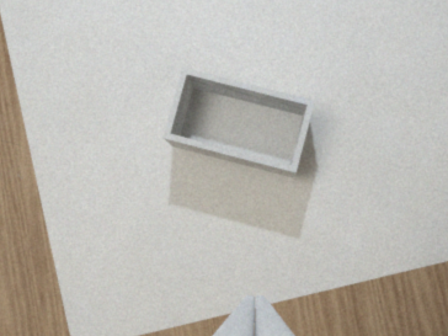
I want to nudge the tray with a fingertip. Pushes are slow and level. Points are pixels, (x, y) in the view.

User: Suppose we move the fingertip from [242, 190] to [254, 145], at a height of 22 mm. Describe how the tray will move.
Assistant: It slides, and turns counterclockwise by about 15° (seen from above).
